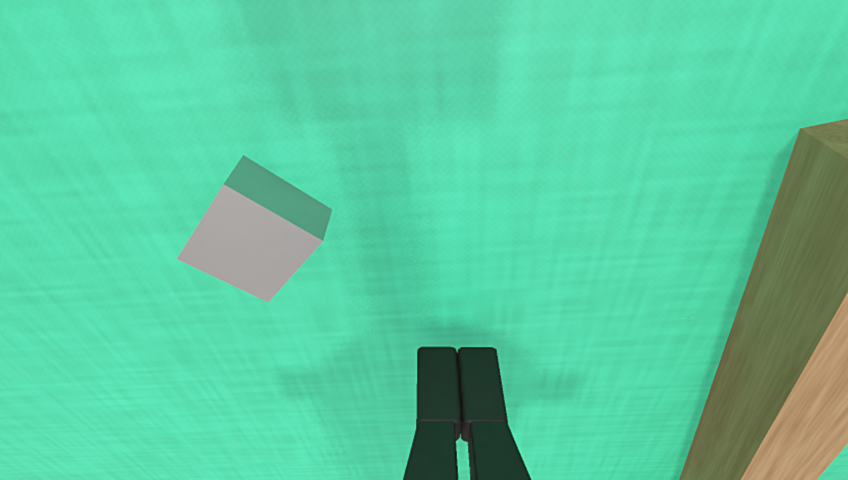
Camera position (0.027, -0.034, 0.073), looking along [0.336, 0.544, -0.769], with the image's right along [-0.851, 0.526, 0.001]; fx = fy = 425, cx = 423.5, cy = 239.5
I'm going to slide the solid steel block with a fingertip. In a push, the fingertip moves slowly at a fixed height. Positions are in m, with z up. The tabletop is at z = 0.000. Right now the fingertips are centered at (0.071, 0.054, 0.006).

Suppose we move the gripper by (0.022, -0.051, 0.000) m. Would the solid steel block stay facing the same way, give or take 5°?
No

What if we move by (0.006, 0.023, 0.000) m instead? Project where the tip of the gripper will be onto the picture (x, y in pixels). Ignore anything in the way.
(476, 401)
